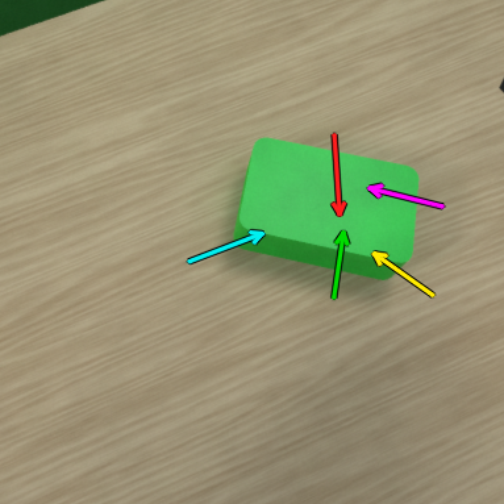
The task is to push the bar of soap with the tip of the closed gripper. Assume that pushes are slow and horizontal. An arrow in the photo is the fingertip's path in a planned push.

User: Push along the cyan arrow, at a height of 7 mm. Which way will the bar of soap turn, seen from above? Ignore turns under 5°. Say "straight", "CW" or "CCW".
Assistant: straight
